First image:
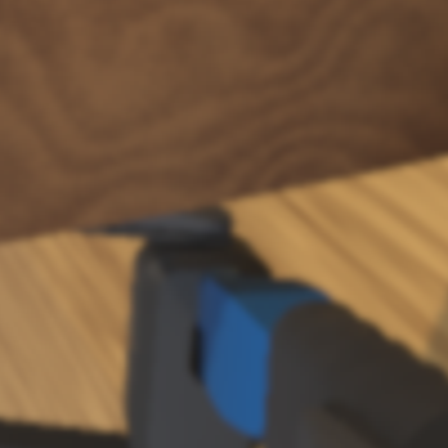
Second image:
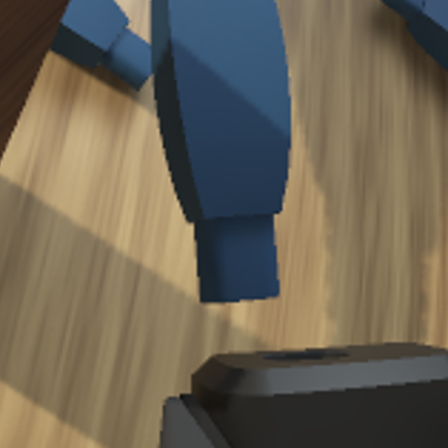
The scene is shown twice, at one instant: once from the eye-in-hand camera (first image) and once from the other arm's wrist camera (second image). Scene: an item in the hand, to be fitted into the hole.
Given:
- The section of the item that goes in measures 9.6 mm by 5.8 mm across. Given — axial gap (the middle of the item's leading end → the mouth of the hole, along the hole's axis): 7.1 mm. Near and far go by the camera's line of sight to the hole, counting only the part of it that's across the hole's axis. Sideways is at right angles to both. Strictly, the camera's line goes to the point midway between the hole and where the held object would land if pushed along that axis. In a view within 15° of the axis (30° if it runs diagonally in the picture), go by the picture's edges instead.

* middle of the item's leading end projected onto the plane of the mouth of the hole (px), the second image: [240, 360]
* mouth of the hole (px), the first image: [215, 349]
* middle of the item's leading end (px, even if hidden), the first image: [219, 301]
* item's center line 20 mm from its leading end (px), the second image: [224, 132]

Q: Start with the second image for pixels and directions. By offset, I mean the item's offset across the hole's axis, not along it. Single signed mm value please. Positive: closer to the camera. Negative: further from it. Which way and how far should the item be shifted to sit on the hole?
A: -4.1
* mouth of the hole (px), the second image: [306, 355]

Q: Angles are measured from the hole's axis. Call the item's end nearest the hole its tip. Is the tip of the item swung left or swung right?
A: It's swung right.

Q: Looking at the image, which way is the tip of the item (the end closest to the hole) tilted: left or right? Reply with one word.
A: right
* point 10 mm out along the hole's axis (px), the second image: [306, 273]

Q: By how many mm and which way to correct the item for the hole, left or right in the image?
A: 7.9 mm right

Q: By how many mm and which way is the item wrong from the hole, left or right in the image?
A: 7.9 mm left
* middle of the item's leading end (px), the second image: [240, 300]
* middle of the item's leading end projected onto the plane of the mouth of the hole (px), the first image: [211, 288]
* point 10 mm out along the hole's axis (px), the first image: [226, 371]
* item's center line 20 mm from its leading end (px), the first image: [253, 334]

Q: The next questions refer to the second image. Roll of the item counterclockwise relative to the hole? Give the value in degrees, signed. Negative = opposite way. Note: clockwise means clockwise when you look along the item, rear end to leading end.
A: 1
